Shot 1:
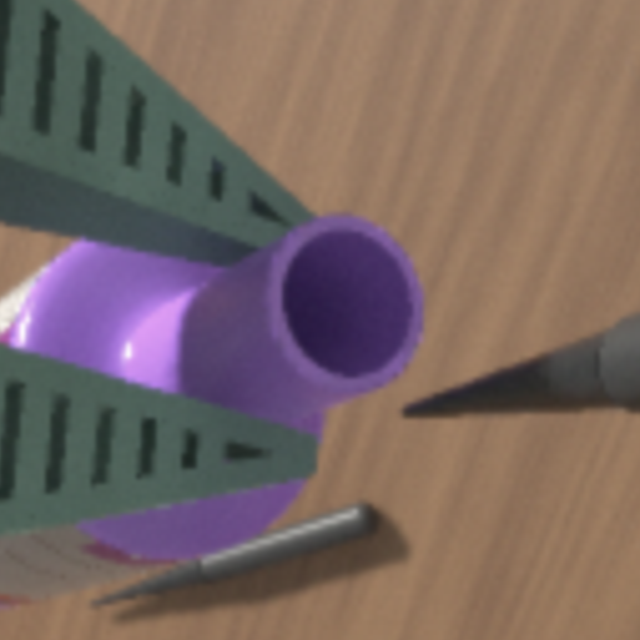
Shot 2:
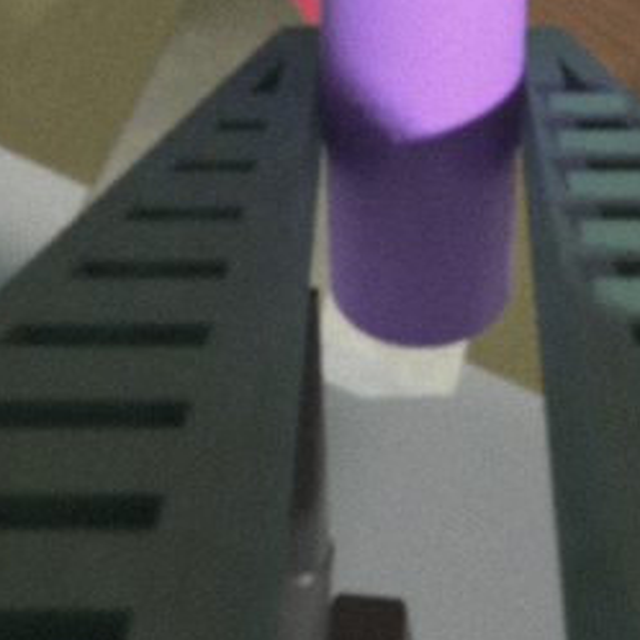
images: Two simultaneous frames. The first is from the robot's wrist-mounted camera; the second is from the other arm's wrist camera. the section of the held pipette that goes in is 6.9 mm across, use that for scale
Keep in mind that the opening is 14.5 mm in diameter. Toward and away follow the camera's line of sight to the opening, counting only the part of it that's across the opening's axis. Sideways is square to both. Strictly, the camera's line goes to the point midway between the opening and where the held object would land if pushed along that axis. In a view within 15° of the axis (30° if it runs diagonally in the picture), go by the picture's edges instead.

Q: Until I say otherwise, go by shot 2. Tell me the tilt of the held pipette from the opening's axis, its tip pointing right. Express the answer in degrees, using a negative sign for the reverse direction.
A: 4

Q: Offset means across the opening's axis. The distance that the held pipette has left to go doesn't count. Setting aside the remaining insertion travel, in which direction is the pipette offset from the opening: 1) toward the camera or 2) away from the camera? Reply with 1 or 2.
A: 2

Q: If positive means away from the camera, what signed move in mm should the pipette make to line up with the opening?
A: -5 mm

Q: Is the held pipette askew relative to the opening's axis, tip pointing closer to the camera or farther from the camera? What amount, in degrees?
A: 0°

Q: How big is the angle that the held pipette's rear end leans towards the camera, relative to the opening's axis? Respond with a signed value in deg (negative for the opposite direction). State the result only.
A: 0
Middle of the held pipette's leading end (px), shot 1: (406, 412)
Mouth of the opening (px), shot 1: (347, 303)
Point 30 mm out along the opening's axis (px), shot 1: (511, 223)
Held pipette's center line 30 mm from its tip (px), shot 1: (581, 376)
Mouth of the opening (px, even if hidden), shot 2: (421, 278)
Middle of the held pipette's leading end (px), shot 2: (313, 291)
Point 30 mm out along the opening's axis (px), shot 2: (420, 500)
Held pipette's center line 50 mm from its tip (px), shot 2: (296, 618)
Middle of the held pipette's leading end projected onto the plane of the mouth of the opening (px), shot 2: (311, 244)
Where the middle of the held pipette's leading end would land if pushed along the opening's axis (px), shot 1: (377, 422)
